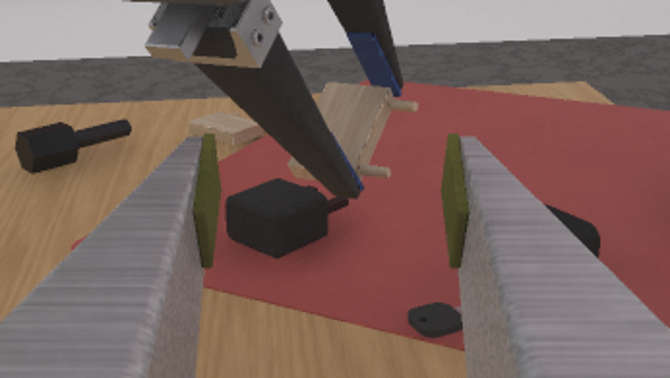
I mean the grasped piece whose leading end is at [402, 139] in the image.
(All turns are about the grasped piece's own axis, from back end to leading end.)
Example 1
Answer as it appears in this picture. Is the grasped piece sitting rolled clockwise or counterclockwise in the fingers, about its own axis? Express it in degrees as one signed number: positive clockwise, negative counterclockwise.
2
